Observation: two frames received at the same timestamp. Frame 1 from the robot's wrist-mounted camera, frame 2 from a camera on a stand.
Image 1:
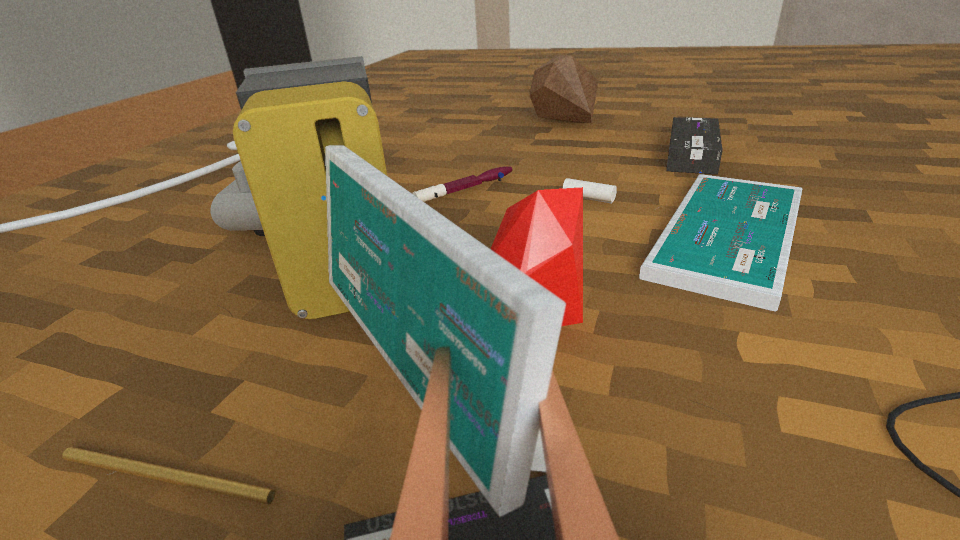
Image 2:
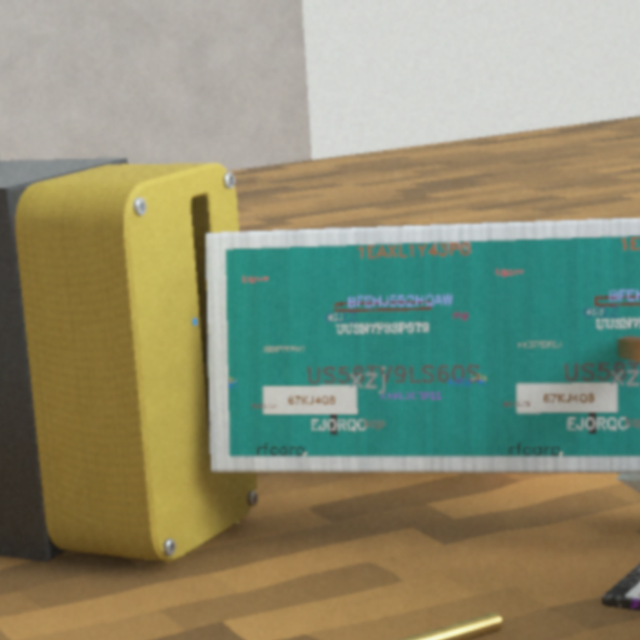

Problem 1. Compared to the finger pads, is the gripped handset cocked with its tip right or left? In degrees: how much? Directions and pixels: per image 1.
Left, 31°
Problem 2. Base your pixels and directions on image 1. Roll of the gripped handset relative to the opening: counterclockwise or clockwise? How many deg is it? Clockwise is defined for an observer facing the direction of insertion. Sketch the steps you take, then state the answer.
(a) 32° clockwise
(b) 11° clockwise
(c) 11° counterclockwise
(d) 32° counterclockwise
Across its tip, its midline runs from [327, 219] to [346, 217]
Matched to the opening, that would run from [327, 221] to [346, 215]
So it's rolled about 11° clockwise
Final answer: b
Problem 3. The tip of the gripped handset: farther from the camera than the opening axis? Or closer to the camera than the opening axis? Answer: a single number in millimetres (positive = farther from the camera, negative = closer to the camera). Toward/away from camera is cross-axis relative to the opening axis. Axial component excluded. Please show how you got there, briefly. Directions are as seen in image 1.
Image 1: tip at [336, 218], opening at [343, 194]
Image 2: tip at [212, 353], opening at [209, 315]
Let g be the gap along the axis, d the offset away from image 1's camera, and s the offset to the right in image 1
s ≈ -3.4 mm
In image 1 it looks 9.9 mm out along the axis: 0.36 g + 0.93 d + 0.02 s = 9.9
In image 2 it looks 1.1 mm out along the axis: 0.86 g + 0.05 d + 0.51 s = 1.1
Solving: g = 2.7 mm, d = 9.7 mm
Final answer: 9.7
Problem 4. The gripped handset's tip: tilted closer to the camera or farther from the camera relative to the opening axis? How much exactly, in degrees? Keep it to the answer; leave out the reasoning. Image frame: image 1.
Farther, 1°
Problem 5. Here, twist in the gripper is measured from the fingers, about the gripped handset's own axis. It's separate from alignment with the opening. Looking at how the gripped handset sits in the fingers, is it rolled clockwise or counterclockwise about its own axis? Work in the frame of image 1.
Clockwise
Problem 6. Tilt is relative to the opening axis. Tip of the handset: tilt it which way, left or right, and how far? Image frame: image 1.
17° to the right
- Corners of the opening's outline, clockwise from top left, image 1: [313, 121], [338, 117], [367, 257], [346, 261]
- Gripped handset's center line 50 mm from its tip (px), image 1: [383, 266]
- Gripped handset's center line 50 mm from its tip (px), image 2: [401, 350]
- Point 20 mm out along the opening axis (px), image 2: [275, 317]
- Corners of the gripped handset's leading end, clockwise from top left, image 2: [206, 233], [213, 234], [218, 469], [211, 472]
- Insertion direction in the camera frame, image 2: [-0.84, -0.07, 0.54]
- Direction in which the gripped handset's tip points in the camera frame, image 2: [-0.96, 0.00, 0.27]
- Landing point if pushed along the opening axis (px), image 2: [203, 352]
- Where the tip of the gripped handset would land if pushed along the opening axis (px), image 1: [336, 215]
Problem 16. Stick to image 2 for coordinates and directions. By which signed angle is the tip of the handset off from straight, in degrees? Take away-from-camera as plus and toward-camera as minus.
-17°
